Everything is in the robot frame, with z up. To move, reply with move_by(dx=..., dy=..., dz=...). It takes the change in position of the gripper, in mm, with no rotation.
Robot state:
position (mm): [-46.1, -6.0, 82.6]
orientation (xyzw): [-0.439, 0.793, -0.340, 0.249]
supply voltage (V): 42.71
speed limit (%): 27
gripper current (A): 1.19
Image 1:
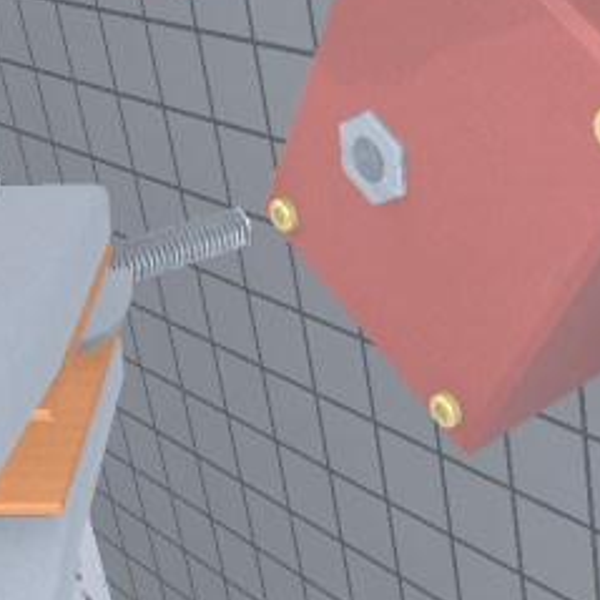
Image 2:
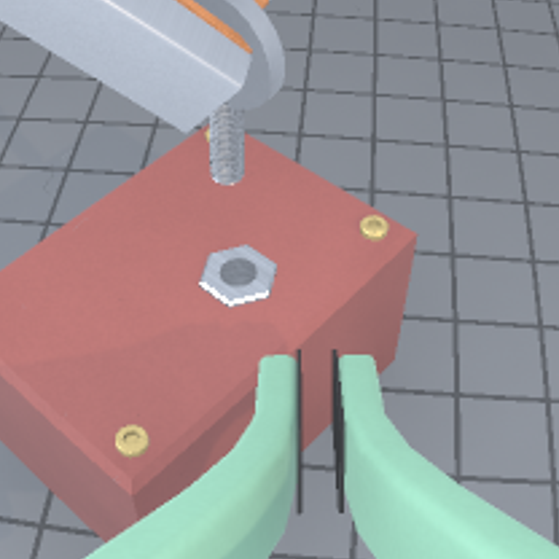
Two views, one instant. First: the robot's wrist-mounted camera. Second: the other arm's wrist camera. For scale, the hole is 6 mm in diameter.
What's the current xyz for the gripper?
[-46.1, -6.0, 82.6]
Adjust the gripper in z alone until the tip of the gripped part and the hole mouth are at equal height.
move_by(dx=0.0, dy=0.0, dz=-20.8)
